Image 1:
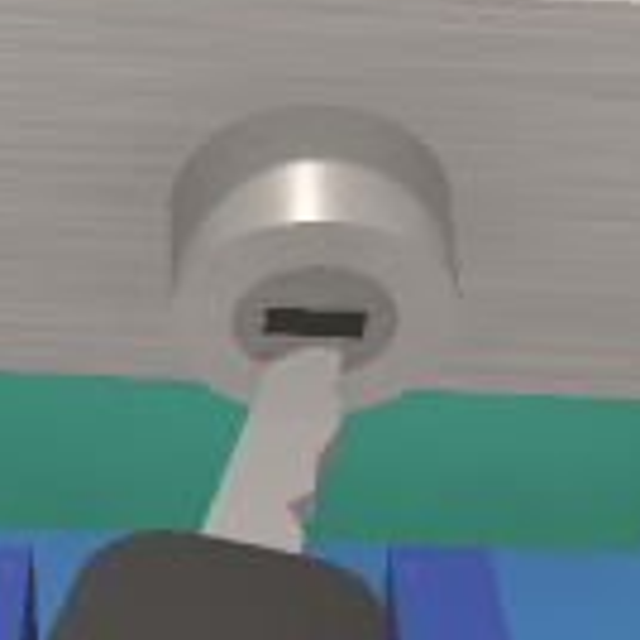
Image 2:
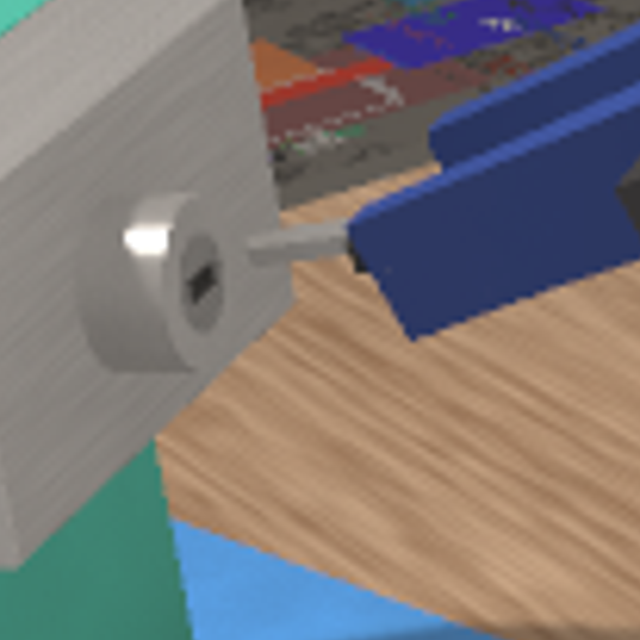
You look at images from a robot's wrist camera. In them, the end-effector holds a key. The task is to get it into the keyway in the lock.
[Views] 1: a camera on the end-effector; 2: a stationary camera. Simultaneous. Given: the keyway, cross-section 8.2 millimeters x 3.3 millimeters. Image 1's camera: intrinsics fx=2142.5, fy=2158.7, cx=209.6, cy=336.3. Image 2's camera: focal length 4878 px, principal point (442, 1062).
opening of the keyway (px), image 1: (315, 322)
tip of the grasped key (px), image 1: (326, 362)
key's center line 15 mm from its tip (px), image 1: (280, 484)
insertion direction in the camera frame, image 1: [0.00, -0.76, 0.65]
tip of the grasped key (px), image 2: (251, 248)
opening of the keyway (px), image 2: (201, 283)
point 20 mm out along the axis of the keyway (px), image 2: (336, 282)
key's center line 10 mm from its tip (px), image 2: (304, 240)
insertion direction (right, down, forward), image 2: [-0.92, -0.06, 0.40]
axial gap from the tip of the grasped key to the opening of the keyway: 8.2 mm
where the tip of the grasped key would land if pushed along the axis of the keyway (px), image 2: (195, 248)
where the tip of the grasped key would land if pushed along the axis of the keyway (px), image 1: (322, 282)

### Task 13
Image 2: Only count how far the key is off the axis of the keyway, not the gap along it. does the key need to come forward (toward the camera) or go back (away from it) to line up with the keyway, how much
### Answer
back, 1.6 mm

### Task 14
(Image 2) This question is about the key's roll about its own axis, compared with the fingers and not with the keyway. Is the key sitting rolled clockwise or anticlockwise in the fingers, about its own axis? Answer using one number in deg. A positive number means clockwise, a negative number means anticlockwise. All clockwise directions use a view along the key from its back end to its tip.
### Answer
1.8

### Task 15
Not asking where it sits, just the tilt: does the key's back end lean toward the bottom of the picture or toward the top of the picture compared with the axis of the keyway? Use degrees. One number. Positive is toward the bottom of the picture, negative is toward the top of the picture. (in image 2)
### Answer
-5.3

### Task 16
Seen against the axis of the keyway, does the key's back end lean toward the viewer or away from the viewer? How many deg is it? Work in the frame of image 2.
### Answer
19.3 deg toward

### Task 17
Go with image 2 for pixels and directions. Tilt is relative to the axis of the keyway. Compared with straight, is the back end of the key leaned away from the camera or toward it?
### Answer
Toward the camera

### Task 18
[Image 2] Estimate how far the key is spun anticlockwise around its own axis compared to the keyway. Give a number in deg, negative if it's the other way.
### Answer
3.9

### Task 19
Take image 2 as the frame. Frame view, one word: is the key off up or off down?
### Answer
up

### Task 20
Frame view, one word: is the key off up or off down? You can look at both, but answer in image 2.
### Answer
up

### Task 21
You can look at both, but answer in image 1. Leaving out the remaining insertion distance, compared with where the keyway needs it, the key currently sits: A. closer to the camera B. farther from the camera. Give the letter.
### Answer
A
